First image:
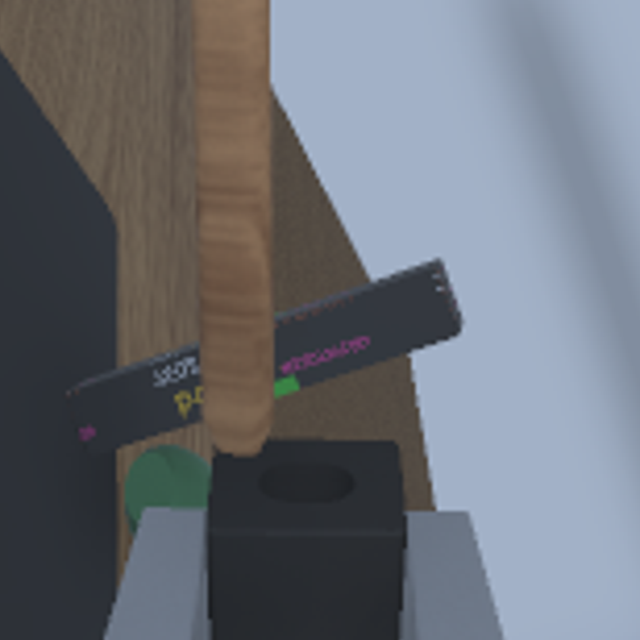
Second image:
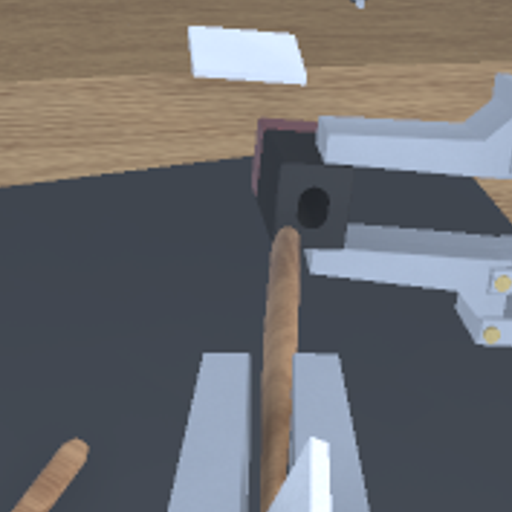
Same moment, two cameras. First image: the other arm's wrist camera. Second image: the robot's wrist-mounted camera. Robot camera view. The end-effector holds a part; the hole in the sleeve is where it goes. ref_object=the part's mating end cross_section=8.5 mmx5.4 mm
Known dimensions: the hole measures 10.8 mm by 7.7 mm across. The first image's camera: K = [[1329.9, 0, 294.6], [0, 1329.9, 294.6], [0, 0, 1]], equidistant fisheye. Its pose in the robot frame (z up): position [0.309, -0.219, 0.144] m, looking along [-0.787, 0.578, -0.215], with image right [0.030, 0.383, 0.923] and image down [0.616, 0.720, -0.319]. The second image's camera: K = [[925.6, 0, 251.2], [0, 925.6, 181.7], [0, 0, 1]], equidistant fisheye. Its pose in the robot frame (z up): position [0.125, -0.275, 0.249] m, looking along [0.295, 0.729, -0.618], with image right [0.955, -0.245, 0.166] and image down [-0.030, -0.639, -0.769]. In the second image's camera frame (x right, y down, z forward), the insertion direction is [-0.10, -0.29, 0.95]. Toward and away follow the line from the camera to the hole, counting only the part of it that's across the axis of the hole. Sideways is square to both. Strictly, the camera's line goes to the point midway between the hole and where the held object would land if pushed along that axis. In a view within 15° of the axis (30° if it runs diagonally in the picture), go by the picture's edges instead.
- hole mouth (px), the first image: (306, 482)
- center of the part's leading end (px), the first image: (239, 448)
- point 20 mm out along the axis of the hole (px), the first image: (308, 324)
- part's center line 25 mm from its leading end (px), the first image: (234, 239)
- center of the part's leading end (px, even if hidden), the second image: (285, 237)
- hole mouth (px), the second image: (313, 208)
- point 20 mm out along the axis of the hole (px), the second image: (327, 236)
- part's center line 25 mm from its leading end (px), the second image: (283, 276)
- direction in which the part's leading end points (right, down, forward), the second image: [0.05, -0.28, 0.96]
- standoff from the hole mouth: 0.000 m
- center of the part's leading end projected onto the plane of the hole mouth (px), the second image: (285, 236)
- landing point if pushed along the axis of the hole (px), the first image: (239, 451)
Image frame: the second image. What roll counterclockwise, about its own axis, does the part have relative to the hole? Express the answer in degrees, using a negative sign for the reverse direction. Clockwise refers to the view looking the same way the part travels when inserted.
-18
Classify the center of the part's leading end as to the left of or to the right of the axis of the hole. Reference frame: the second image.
left
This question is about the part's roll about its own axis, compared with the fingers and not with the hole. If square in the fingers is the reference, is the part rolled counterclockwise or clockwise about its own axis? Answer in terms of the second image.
clockwise
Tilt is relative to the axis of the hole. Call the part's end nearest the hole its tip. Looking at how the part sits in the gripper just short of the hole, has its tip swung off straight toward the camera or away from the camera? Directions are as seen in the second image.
Its tip has swung 4° away from the camera.
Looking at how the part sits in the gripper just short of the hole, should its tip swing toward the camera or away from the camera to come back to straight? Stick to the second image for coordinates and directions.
Its tip should swing 4° toward the camera.
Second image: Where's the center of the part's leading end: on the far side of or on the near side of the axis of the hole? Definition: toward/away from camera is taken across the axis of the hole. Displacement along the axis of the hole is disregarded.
far side
